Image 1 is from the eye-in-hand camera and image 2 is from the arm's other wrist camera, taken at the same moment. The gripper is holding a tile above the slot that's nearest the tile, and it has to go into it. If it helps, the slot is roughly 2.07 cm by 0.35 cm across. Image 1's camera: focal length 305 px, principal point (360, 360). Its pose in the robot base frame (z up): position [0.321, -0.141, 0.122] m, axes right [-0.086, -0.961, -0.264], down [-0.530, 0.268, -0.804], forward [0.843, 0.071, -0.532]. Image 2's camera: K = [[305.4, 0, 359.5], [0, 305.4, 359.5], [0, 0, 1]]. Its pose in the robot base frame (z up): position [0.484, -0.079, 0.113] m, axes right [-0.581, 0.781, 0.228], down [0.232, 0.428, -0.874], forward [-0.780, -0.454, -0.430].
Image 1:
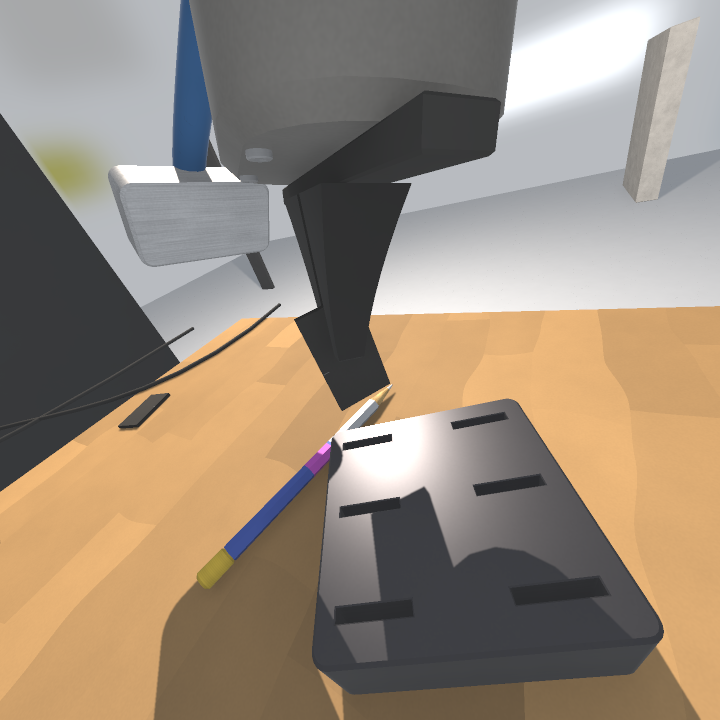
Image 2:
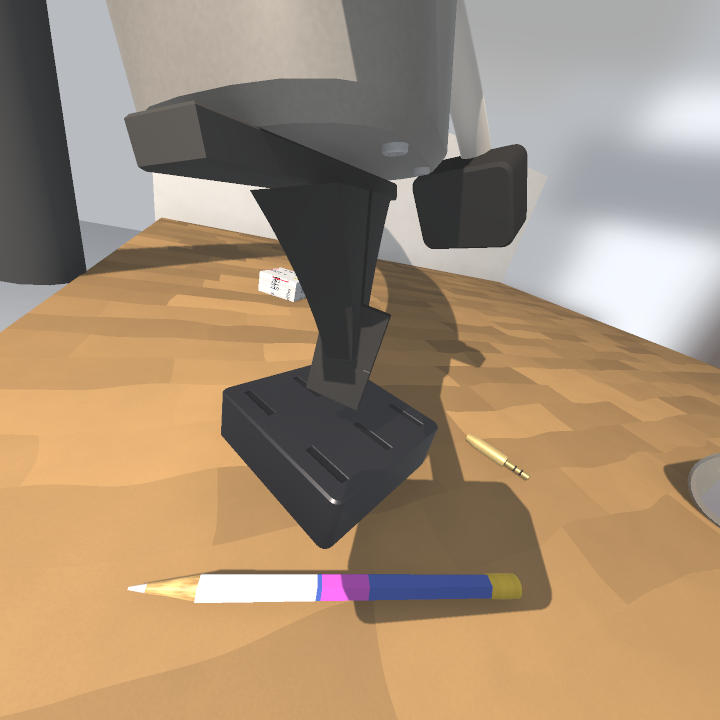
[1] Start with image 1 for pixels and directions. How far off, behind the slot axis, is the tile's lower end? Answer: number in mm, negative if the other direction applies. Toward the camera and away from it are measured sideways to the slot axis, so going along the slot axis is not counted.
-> -3.5
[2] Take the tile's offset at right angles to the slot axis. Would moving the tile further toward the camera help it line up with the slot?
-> No
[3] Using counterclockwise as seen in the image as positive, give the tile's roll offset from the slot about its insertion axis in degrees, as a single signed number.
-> 23
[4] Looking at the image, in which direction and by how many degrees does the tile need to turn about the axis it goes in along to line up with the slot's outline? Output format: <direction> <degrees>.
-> clockwise 23
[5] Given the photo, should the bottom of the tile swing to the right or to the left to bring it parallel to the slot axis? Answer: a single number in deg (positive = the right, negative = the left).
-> -4
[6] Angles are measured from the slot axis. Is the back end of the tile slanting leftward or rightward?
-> It slants leftward.
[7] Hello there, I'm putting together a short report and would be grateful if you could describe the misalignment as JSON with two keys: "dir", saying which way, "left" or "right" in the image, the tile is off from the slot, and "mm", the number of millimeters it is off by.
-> {"dir": "right", "mm": 5.4}
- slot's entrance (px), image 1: (367, 442)
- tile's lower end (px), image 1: (365, 395)
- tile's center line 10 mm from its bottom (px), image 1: (355, 374)
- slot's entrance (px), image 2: (326, 463)
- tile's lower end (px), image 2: (332, 397)
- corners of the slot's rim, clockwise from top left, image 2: (305, 449), (312, 445), (348, 478), (341, 483)
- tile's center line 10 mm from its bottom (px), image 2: (338, 374)
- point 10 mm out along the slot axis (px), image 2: (331, 443)
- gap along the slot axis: 26.3 mm
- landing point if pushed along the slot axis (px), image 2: (319, 451)
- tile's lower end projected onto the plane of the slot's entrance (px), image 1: (381, 443)
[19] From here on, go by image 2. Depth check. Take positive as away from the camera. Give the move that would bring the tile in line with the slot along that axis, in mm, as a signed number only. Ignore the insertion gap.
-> -5.4
